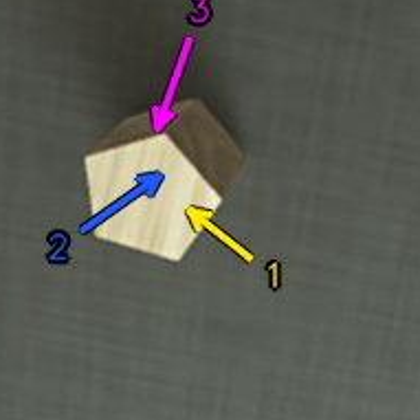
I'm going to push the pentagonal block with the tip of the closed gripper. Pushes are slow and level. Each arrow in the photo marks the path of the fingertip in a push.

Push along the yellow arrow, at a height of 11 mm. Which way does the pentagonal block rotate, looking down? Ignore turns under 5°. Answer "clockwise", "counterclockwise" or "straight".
clockwise
